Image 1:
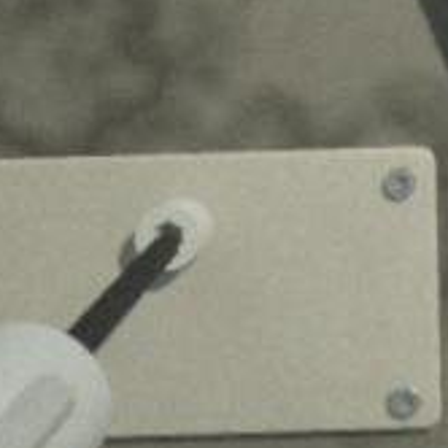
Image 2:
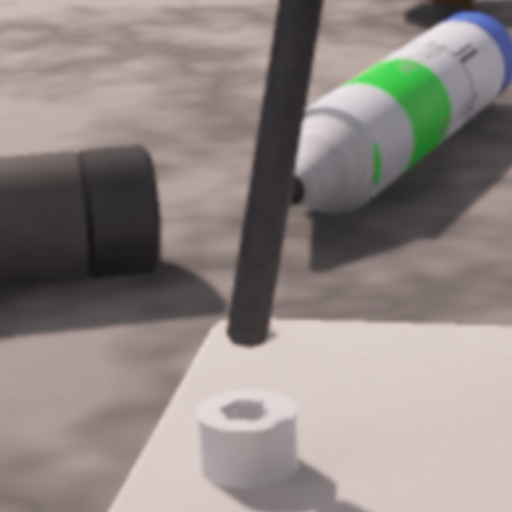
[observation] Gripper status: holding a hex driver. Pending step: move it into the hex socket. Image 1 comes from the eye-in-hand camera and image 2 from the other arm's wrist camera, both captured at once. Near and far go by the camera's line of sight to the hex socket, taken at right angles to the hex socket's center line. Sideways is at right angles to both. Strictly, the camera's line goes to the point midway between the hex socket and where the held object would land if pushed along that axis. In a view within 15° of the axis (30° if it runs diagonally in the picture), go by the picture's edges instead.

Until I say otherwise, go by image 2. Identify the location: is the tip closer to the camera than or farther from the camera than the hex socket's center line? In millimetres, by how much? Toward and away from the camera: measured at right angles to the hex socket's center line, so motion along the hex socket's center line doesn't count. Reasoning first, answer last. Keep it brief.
Image 2: tip at (245, 341), hex socket at (246, 410)
Image 1: tip at (167, 244), hex socket at (167, 237)
Let g be the gap along the axis, d the offset away from image 2's camera, and s the offset to the right in image 2
s ≈ 0.2 mm
In image 2 it looks 7.1 mm out along the axis: 0.92 g + 0.4 d = 7.1
In image 1 it looks 0.4 mm out along the axis: 0.4 g - 0.88 d + 0.26 s = 0.4
Solving: g = 6.6 mm, d = 2.6 mm
Answer: 2.6 mm farther

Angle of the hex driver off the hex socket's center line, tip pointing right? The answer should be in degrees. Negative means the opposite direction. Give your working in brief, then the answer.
Tip at (245, 341)
30 mm back along its center line: (290, 63)
If it were straight, that would be at (233, 57)
The difference has a component of 56.8 px right
At about 10.18 px/mm, that's 56.8 / 10.18 = 5.6 mm
Its rear end leans asin(5.6 / 30) = 11° that way, so its tip points left
Answer: -11

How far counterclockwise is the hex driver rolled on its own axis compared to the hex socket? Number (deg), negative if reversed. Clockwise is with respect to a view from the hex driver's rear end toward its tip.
-2

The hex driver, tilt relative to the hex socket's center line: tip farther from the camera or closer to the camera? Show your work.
If it were straight, the hex driver would be seen about 68° from end-on
It's seen about 66° from end-on
Its rear end leans 68 - 66 = 2° closer to the camera, so its tip points farther from the camera
Answer: Farther
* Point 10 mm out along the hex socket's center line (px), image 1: (141, 252)
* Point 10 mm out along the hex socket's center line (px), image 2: (242, 318)
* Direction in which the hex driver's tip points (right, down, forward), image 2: [-0.16, 0.94, 0.31]
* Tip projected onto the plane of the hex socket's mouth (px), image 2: (248, 399)
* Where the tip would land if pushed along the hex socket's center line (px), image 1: (183, 235)
